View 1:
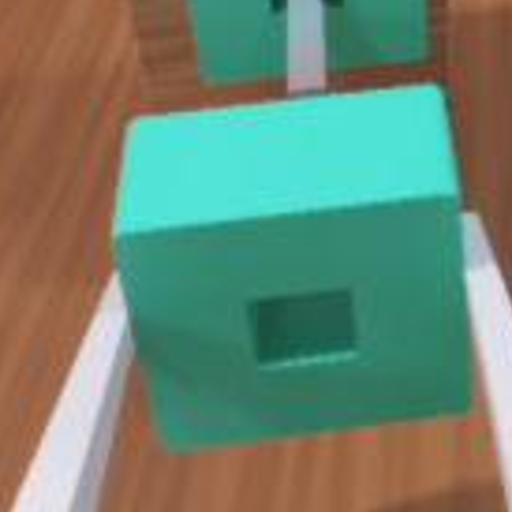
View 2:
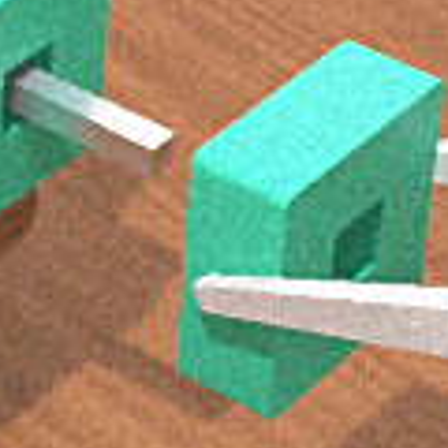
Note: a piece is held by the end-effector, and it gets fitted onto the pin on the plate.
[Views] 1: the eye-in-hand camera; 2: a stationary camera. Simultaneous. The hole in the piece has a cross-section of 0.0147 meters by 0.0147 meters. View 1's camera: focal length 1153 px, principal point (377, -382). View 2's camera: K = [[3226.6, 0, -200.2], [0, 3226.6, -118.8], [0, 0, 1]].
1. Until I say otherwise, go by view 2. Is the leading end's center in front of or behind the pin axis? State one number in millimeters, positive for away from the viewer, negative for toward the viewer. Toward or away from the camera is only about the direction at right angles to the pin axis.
-2.1
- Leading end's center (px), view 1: (300, 211)
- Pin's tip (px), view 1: (308, 102)
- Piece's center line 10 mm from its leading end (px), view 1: (301, 270)
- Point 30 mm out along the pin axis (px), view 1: (313, 259)
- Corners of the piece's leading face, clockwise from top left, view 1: (125, 118), (441, 81), (456, 293), (171, 329)
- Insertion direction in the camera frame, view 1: [-0.08, -0.40, 0.91]
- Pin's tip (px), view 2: (162, 155)
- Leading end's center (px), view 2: (263, 205)
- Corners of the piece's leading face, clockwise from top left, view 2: (189, 154), (350, 35), (329, 251), (174, 377)
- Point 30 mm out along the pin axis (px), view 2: (304, 224)
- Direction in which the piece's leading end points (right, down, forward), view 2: [-0.74, -0.34, 0.58]
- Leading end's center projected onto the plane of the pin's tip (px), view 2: (157, 154)
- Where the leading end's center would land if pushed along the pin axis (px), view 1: (297, 98)
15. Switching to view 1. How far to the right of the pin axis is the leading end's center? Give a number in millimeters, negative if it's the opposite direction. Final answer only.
-1.7
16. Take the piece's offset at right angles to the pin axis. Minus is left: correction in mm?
1.7 mm
